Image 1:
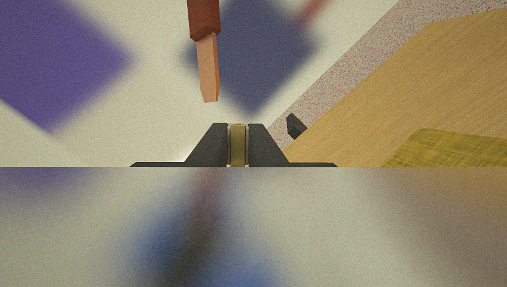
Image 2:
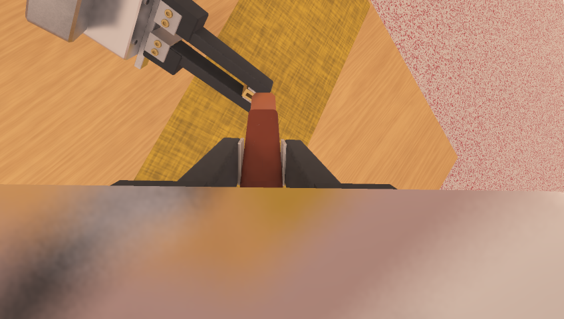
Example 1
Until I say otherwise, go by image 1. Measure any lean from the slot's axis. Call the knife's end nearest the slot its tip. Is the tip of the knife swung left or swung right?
It's swung right.
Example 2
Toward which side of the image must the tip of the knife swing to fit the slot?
Left
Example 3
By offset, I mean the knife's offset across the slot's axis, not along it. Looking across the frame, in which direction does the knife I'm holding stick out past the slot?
To the left.
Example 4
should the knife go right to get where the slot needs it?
yes
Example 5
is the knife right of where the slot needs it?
no
